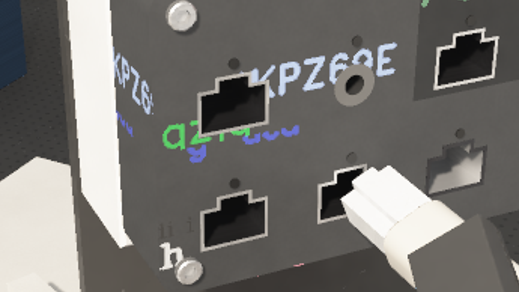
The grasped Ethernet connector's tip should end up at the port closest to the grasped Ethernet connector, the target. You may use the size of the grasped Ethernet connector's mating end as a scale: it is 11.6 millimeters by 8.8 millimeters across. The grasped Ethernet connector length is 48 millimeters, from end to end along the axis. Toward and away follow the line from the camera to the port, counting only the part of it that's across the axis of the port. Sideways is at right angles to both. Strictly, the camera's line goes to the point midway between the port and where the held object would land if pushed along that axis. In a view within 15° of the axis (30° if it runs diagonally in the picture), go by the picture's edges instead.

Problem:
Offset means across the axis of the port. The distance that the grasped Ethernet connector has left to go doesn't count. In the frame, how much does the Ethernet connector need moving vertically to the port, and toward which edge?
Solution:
3.1 mm, toward the bottom edge
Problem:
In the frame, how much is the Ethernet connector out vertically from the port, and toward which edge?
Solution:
3.1 mm, toward the top edge
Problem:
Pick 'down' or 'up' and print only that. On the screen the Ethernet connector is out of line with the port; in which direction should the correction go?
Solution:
down
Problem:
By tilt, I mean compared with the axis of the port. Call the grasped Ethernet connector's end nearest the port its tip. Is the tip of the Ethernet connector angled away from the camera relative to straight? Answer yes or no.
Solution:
no
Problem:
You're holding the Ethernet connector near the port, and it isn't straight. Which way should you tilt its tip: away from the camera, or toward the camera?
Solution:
away
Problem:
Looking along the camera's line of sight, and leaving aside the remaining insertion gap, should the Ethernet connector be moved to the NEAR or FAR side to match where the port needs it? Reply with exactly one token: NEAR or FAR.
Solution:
NEAR
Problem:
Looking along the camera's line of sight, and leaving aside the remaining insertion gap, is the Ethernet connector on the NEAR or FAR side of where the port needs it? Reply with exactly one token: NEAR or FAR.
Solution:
FAR
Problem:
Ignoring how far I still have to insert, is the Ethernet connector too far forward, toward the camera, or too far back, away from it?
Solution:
It's too far back.
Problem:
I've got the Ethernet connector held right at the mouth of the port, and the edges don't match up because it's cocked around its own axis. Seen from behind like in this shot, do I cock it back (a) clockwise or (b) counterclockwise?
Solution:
a
